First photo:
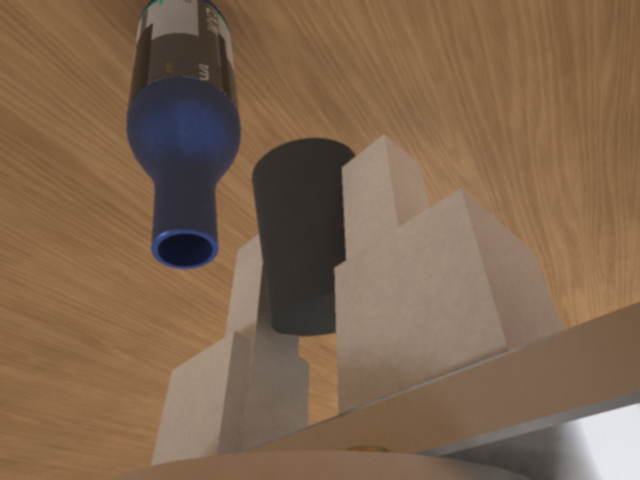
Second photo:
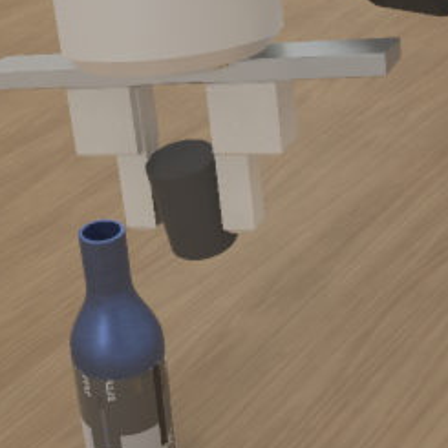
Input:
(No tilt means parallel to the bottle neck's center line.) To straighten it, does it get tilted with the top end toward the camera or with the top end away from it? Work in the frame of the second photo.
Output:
Top away
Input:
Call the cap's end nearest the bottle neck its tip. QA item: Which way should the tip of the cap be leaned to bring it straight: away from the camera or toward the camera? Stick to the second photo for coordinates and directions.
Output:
The tip should be leaned 3.3° toward the camera.
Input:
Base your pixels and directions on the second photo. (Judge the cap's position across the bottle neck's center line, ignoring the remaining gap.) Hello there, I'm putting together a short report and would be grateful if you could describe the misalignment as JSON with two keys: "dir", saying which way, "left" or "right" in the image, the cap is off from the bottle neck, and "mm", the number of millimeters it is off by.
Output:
{"dir": "right", "mm": 31}
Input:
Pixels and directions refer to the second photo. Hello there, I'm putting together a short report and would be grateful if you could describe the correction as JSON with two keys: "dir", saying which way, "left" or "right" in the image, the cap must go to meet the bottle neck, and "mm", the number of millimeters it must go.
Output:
{"dir": "left", "mm": 31}
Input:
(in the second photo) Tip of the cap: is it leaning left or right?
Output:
Right.
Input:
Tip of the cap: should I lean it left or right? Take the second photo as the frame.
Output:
Left.
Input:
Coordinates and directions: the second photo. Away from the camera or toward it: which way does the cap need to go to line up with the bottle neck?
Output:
away
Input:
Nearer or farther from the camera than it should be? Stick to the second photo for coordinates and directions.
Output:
nearer
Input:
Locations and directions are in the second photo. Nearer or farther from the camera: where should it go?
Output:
farther
